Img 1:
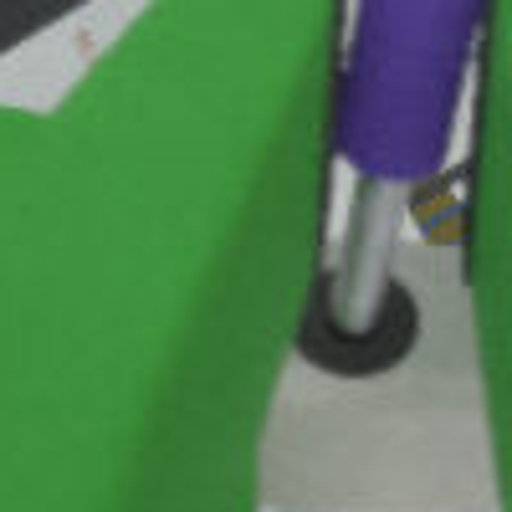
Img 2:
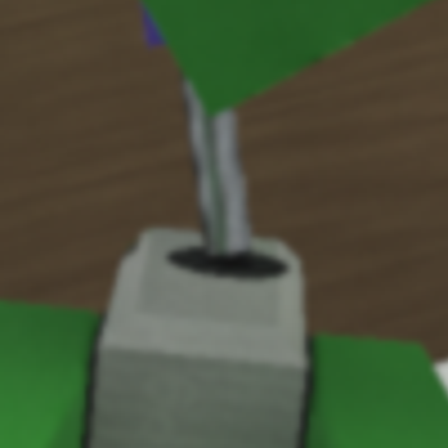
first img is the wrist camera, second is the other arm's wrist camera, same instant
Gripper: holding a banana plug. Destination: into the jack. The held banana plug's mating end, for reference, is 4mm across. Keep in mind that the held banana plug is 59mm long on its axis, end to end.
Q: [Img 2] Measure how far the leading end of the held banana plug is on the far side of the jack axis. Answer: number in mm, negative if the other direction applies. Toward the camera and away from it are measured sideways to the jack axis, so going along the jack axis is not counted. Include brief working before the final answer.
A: Img 2: tip at [229, 257], jack at [227, 263]
Img 1: tip at [353, 318], jack at [353, 320]
Let g be the gap along the axis, d the offset away from img 2's camera, and s the offset to the right in img 2
s ≈ 0.1 mm
In img 2 it looks 0.5 mm out along the axis: 0.97 g + 0.24 d = 0.5
In img 1 it looks 0.0 mm across the axis (right is positive): 1.0 d + 0.02 s = 0.0
Solving: g = 0.5 mm, d = 0.0 mm
Answer: 0.0

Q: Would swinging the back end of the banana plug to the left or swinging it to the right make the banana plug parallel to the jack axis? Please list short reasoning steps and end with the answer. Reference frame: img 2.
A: Tip at [229, 257]
10 mm back along its center line: [212, 136]
If it were straight, that would be at [242, 137]
The difference has a component of 29.5 px to the left
At about 12.34 px/mm, that's 29.5 / 12.34 = 2.4 mm
Its back end leans asin(2.4 / 10) = 14° that way, so its tip points to the right
Answer: right

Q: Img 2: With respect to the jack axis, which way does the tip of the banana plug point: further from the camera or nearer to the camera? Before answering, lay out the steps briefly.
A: If it were straight, the banana plug would be seen about 76° from end-on
It's seen about 83° from end-on
Its back end leans 83 - 76 = 7° further from the camera, so its tip points nearer to the camera
Answer: nearer
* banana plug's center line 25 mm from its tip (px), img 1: [406, 67]
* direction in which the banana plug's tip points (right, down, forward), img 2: [0.14, 0.99, 0.04]
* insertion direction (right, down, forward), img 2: [-0.09, 0.98, 0.16]
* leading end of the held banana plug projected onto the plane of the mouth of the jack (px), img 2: [228, 263]
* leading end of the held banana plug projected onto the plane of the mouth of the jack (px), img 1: [353, 321]

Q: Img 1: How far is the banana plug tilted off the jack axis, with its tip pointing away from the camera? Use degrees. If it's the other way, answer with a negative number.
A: -14

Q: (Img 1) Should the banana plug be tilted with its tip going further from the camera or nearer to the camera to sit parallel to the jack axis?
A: further
